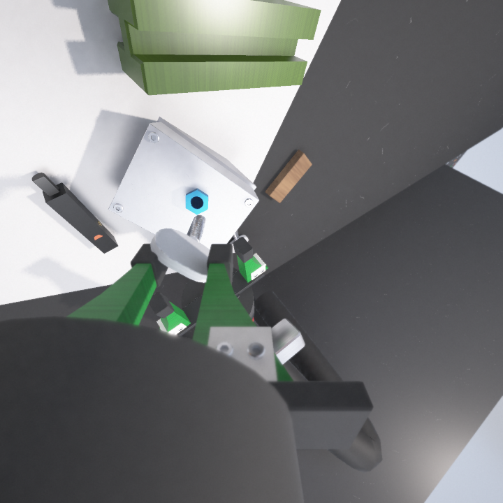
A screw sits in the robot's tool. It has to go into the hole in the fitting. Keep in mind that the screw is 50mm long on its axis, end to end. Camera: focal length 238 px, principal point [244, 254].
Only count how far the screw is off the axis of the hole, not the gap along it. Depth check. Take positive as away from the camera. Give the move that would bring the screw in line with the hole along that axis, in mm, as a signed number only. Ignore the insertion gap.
-2.6
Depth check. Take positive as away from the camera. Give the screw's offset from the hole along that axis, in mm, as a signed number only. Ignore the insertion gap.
+2.6
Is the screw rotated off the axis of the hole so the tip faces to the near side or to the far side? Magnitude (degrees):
near side, 4.0°
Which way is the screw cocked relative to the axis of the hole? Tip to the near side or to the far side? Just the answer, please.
near side
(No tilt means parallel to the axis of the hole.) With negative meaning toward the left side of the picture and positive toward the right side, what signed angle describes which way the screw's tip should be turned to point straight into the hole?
-5.6°
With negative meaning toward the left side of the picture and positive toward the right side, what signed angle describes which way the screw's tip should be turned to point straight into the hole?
-5.6°
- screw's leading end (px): [200, 220]
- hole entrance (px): [196, 202]
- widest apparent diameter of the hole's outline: 13 px
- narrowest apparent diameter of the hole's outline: 12 px
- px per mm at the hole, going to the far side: 1.4
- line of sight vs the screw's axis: 26.6°
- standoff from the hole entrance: 23.7 mm
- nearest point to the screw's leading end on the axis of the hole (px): [194, 215]
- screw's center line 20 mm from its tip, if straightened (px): [198, 234]
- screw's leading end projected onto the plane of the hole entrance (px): [201, 207]
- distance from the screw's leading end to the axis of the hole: 4.5 mm
